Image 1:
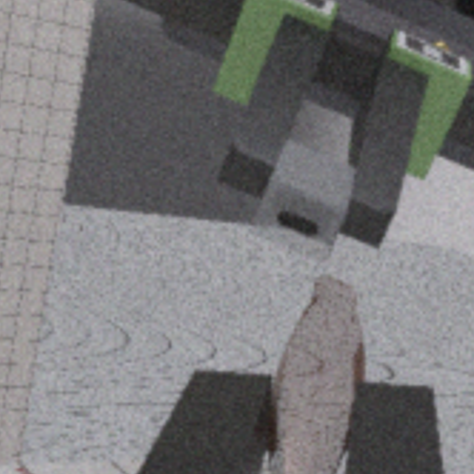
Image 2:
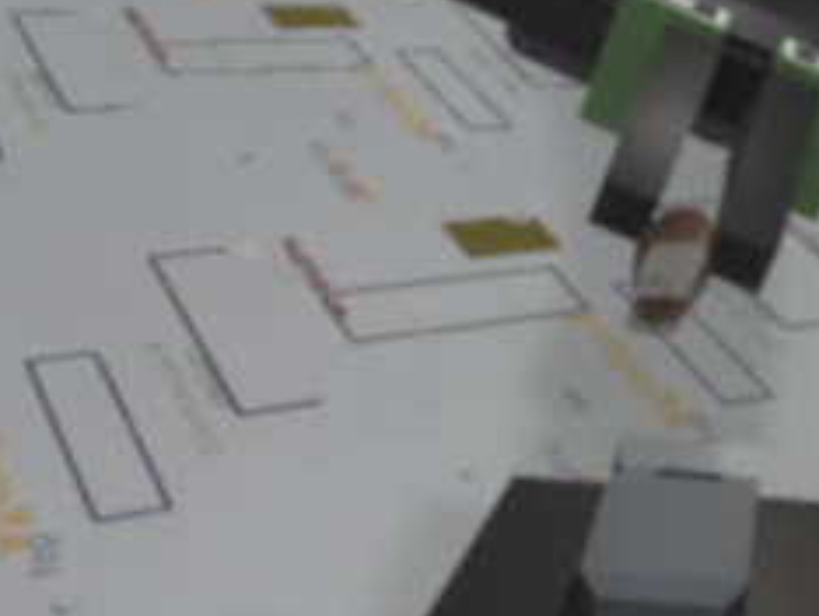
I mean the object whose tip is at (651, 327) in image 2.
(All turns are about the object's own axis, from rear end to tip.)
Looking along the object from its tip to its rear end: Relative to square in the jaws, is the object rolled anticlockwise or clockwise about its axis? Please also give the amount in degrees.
anticlockwise, 21°
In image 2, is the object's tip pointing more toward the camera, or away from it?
toward
